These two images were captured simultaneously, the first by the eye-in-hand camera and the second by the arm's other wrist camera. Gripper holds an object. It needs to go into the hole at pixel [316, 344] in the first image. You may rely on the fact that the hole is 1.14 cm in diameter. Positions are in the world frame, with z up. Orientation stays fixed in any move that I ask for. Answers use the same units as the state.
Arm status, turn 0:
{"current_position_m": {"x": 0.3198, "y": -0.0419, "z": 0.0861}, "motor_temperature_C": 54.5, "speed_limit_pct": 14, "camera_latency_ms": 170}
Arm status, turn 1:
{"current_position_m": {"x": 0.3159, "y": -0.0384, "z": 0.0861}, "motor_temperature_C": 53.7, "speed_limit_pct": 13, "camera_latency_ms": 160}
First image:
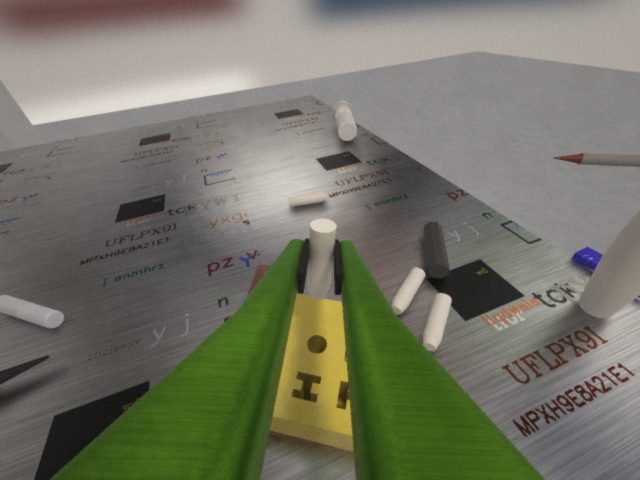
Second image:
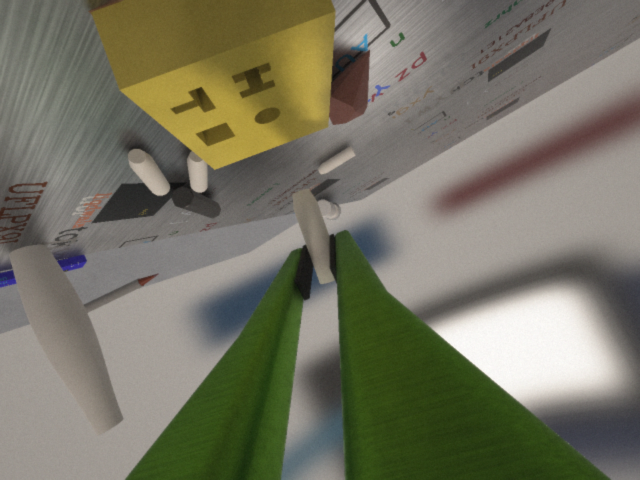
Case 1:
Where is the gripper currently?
{"x": 0.3159, "y": -0.0384, "z": 0.0861}

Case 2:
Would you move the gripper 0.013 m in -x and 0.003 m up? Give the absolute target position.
{"x": 0.3029, "y": -0.0384, "z": 0.0891}
